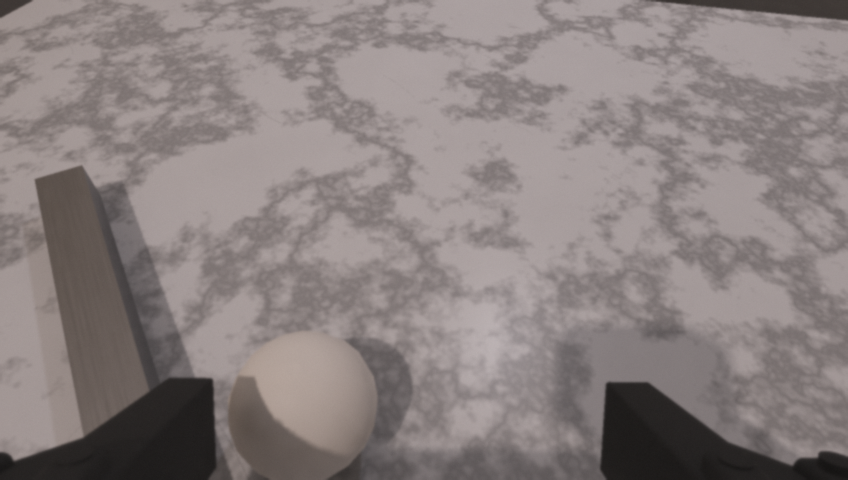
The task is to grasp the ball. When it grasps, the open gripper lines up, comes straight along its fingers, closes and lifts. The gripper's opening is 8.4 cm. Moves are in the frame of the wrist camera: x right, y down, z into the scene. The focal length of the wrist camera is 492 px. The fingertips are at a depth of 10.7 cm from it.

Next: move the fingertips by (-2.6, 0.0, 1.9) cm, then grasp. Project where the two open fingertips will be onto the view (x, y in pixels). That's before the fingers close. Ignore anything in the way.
(146, 395) and (476, 398)

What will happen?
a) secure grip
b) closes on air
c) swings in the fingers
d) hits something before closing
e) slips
a
